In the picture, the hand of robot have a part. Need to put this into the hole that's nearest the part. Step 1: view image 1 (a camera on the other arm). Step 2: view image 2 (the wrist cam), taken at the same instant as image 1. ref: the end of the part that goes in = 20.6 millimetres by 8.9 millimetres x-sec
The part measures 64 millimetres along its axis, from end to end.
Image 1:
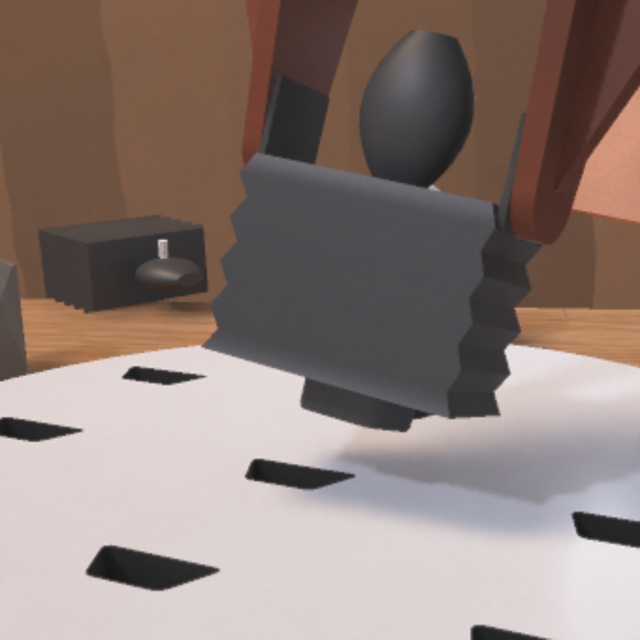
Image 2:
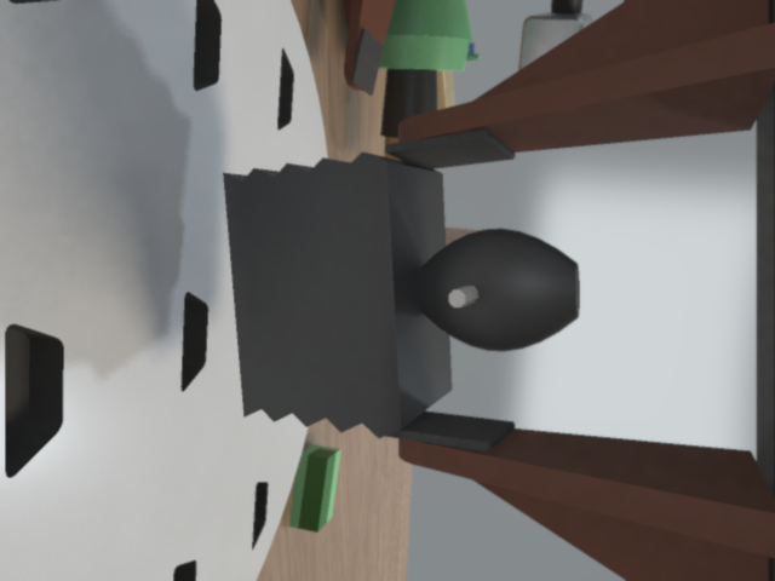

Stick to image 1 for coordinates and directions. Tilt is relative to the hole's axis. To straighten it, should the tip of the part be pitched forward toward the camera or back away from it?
The tip should be pitched back away from the camera.
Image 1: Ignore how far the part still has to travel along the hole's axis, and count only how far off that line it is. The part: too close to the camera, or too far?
Too close
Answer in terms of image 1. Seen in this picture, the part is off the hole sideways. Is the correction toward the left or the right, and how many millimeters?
Toward the left, 9.5 mm
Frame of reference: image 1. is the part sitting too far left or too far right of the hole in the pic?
too far right
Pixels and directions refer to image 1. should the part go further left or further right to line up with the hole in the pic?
further left
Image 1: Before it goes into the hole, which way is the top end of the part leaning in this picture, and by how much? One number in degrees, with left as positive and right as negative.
-16°
